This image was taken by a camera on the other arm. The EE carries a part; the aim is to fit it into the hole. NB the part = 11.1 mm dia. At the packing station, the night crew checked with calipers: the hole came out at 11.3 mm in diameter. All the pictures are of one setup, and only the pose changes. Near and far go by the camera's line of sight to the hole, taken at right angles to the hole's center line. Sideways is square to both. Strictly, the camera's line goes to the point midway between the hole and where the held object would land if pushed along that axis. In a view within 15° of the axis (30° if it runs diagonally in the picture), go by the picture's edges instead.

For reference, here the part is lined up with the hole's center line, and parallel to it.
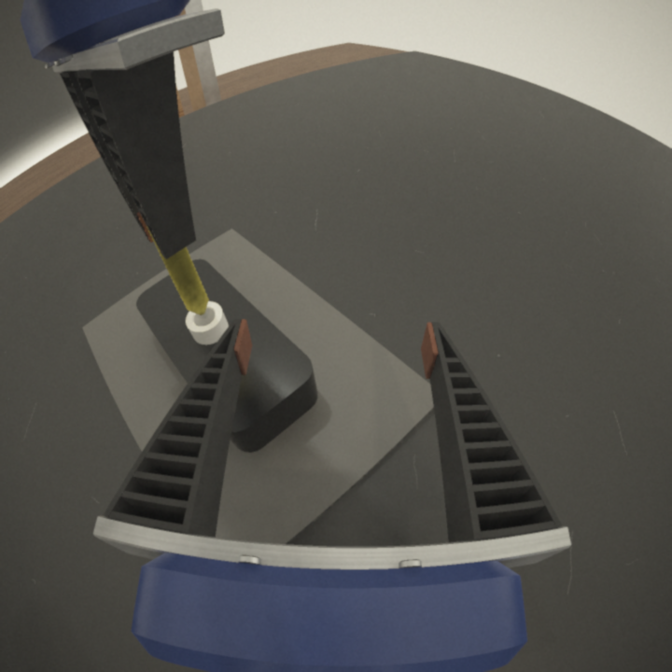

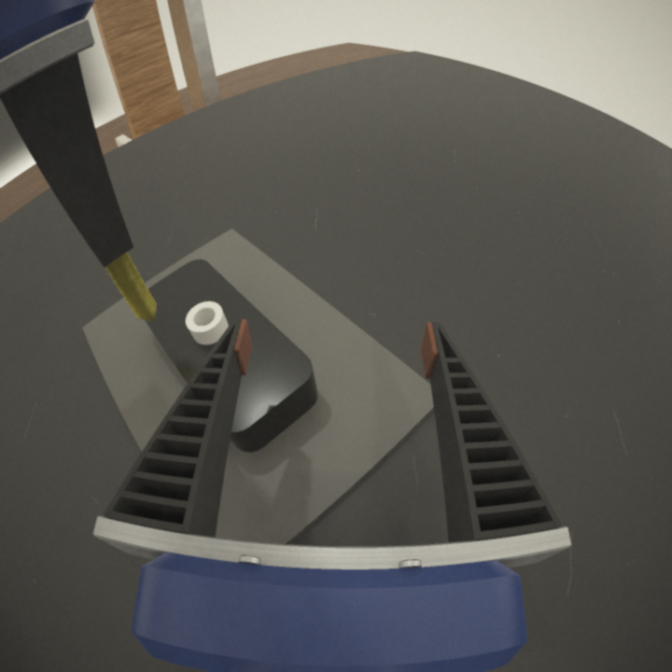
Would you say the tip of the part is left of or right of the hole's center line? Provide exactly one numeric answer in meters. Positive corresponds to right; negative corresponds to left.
-0.0224

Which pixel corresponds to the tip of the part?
[151, 318]

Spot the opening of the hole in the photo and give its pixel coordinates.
[203, 316]

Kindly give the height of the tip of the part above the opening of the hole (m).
0.0093 m

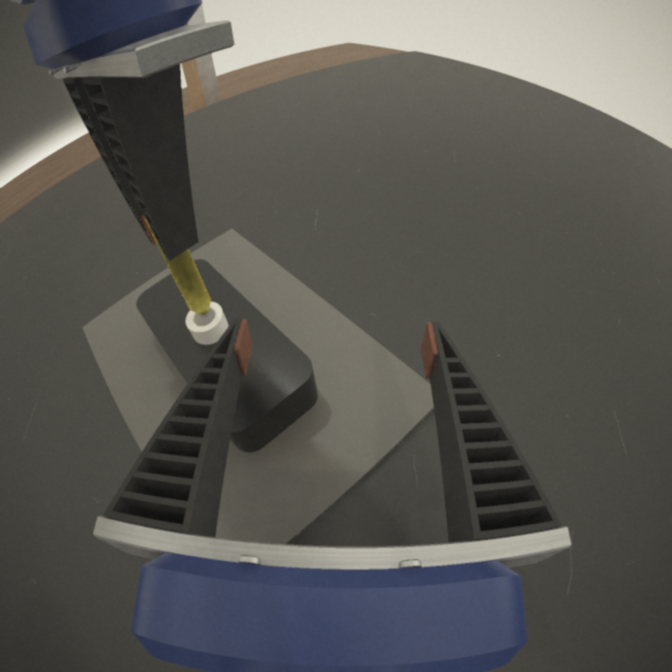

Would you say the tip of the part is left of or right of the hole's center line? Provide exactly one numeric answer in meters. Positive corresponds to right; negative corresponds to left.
0.0011

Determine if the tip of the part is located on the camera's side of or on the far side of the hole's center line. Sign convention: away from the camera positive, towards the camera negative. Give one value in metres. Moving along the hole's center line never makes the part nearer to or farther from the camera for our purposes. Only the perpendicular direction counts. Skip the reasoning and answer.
0.0022

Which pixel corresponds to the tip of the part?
[204, 312]

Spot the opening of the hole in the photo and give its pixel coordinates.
[203, 316]

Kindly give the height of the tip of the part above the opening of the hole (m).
0.0002 m

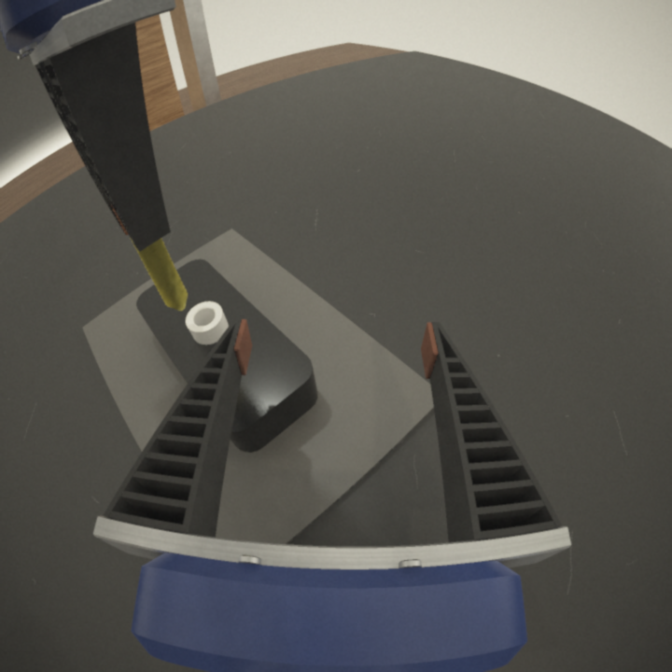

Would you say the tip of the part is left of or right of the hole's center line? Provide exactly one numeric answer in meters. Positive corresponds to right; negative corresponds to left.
-0.0076

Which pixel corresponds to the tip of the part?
[181, 307]

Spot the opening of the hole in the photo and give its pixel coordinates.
[203, 316]

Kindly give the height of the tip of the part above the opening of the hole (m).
0.0109 m

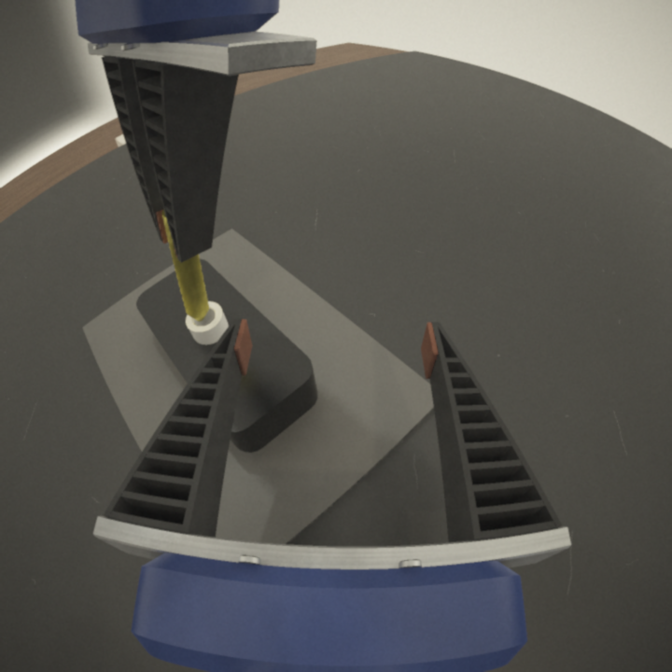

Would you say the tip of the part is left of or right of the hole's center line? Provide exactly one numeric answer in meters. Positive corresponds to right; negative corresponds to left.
-0.0021

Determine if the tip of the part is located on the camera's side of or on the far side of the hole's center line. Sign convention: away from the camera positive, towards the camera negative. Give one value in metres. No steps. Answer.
-0.0005

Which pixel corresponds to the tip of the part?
[200, 318]

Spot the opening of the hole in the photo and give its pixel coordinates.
[203, 316]

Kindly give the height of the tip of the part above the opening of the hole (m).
0.0005 m

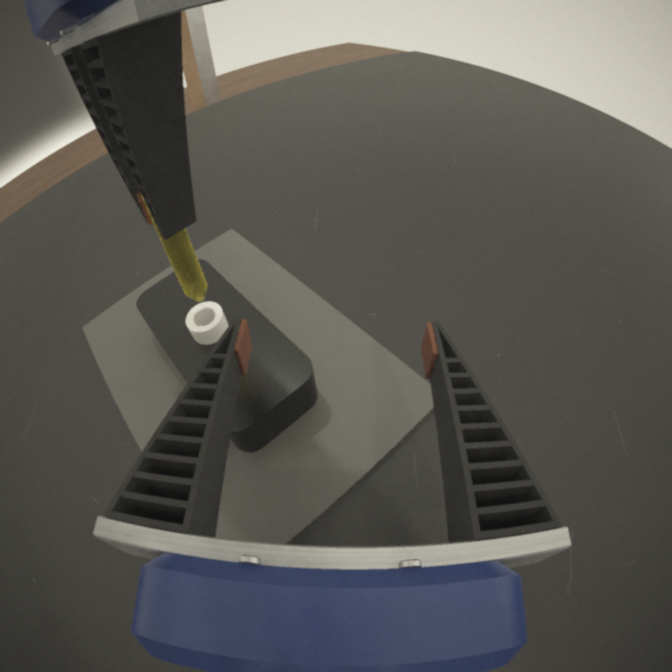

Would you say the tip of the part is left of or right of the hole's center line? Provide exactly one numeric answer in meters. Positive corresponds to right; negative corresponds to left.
0.0022

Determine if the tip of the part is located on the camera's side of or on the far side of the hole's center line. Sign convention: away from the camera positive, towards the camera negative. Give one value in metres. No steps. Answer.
0.0010

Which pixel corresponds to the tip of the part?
[200, 298]

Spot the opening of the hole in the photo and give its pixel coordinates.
[203, 316]

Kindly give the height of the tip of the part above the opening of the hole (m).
0.0104 m

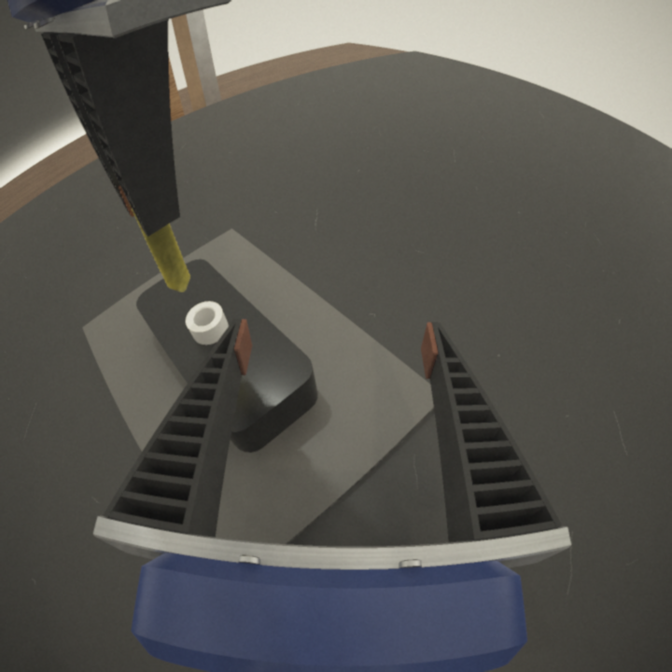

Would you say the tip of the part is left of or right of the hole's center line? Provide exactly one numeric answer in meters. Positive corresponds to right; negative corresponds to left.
-0.0033

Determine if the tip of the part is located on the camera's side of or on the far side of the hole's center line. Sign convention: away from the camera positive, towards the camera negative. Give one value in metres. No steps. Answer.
0.0043

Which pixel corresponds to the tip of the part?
[182, 288]

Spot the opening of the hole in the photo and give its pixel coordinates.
[203, 316]

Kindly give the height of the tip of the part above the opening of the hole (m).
0.0177 m

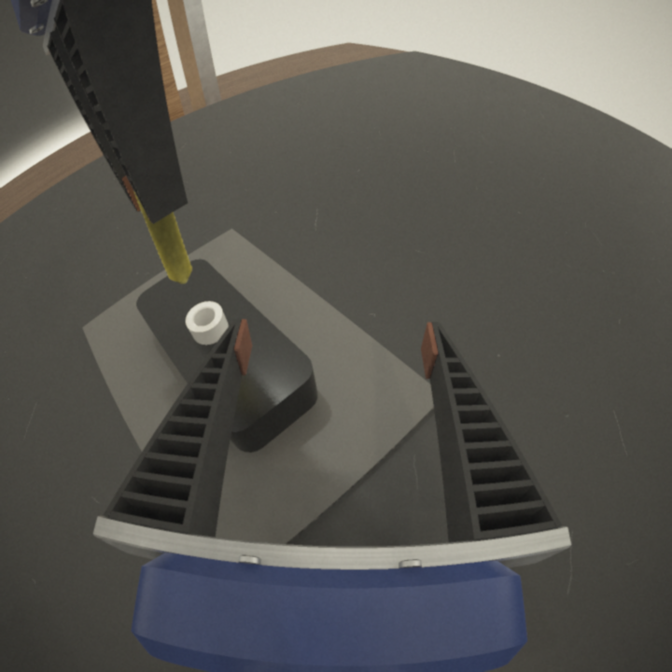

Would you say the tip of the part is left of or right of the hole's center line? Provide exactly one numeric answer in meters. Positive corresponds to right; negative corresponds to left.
-0.0013

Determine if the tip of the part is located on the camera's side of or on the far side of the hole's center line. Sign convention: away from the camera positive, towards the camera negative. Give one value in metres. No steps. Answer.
0.0046

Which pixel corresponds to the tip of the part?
[183, 280]

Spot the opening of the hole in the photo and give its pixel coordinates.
[203, 316]

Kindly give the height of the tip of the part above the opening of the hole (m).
0.0216 m
